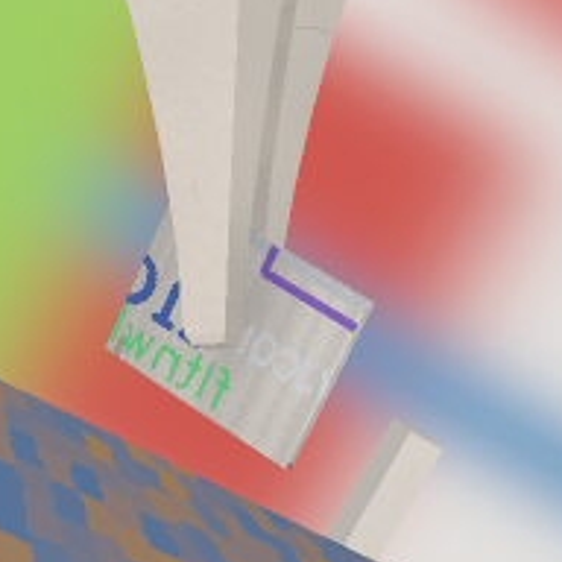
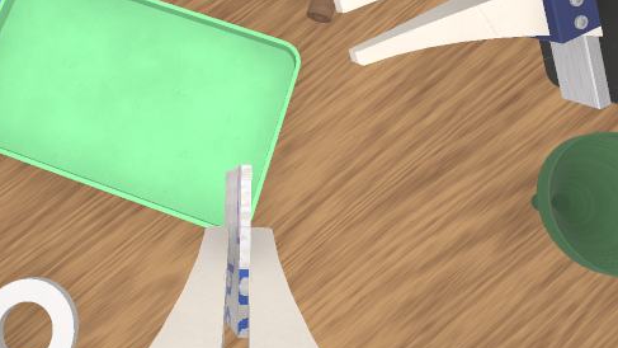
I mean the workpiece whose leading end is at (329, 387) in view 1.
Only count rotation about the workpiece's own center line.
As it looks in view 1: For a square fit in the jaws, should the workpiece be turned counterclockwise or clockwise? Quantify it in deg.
Clockwise, 9.4°
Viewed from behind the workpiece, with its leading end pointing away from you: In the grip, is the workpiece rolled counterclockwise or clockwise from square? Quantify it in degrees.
Clockwise, 9.4°
